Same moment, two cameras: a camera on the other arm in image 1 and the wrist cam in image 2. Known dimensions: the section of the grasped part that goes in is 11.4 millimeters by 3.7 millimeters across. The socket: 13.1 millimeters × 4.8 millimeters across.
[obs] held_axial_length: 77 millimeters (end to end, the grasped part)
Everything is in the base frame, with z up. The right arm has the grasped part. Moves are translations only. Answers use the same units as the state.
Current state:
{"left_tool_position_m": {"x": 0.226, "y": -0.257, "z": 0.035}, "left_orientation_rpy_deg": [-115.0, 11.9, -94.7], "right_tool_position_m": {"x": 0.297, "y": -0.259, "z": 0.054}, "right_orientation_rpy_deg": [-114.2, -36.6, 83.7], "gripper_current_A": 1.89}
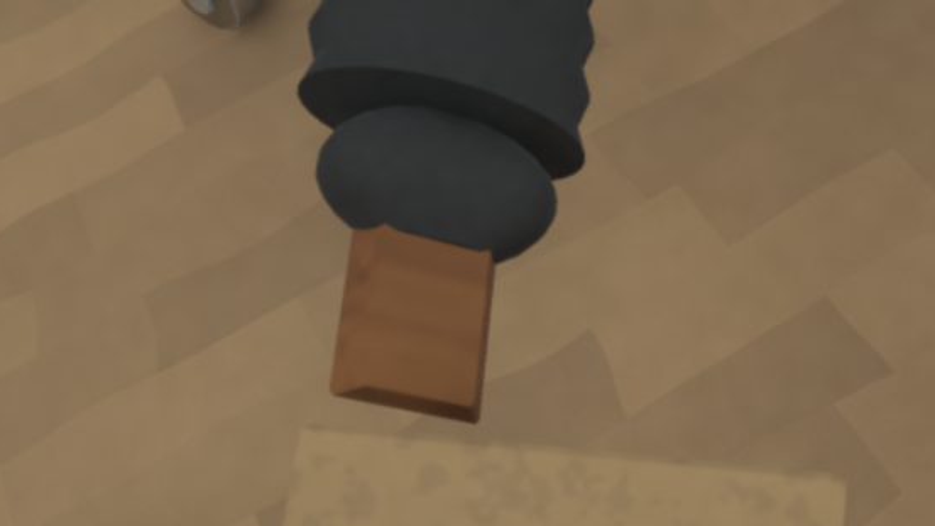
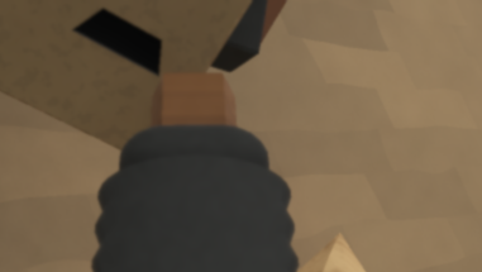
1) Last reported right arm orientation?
[-114.2, -36.6, 83.7]
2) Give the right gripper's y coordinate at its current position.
-0.259
